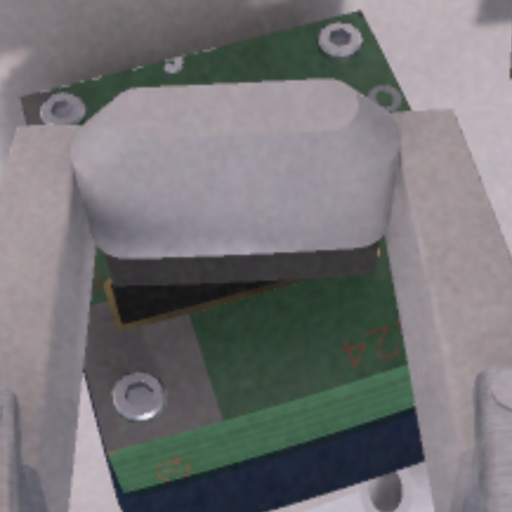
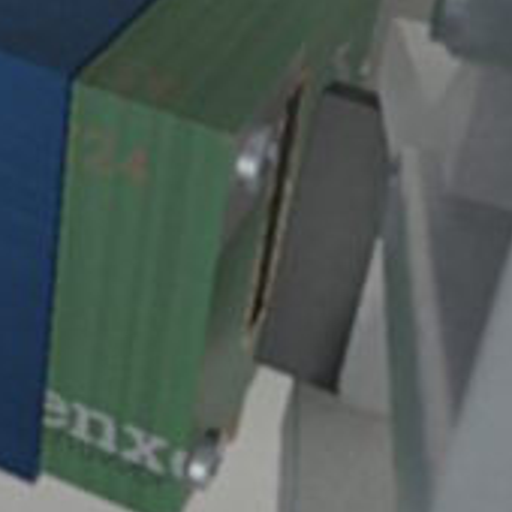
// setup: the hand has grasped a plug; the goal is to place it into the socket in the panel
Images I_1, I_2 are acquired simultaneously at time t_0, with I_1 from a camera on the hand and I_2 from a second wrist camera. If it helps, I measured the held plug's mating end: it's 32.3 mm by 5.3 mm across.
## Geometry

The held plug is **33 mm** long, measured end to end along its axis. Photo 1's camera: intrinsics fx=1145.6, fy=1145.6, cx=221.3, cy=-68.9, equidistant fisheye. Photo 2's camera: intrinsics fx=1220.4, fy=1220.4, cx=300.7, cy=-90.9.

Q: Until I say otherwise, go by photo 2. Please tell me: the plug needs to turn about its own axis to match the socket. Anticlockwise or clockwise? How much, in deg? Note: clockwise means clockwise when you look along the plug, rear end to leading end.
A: anticlockwise, 15 degrees
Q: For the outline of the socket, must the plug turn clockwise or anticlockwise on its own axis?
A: anticlockwise
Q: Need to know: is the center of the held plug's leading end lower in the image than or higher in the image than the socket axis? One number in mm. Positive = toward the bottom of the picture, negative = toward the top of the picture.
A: 0.2
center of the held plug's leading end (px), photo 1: (243, 264)
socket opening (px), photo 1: (242, 270)
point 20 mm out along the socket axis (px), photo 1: (237, 186)
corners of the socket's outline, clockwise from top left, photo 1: (110, 284), (357, 215), (374, 253), (121, 325)
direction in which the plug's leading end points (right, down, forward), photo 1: [0.05, 0.71, 0.70]
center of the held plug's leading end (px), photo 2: (292, 220)
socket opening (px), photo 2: (274, 212)
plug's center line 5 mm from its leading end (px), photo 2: (334, 236)
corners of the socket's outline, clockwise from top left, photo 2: (306, 74), (264, 307), (245, 341), (287, 102)
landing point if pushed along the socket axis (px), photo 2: (273, 214)
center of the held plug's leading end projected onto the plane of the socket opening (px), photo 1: (243, 272)
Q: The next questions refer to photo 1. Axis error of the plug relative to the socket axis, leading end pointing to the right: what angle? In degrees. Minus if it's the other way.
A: 0
